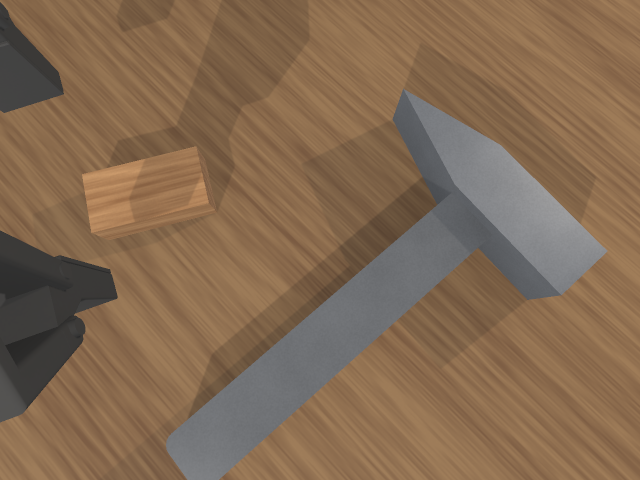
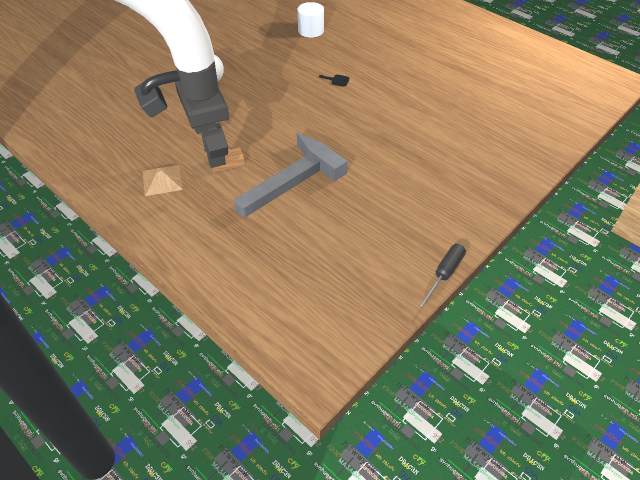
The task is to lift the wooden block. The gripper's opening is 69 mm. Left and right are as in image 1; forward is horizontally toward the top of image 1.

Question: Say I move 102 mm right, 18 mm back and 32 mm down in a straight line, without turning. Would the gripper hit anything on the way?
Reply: Yes
